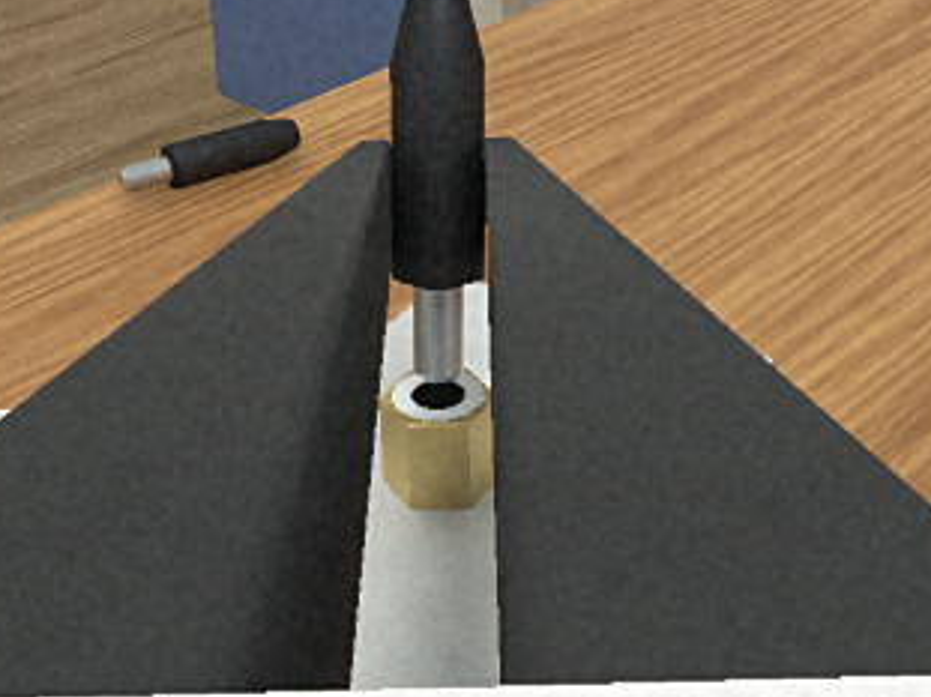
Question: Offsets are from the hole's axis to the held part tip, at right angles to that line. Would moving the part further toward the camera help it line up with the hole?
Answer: No
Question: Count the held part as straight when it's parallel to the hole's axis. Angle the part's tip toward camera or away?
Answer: away
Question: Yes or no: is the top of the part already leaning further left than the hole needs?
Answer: no
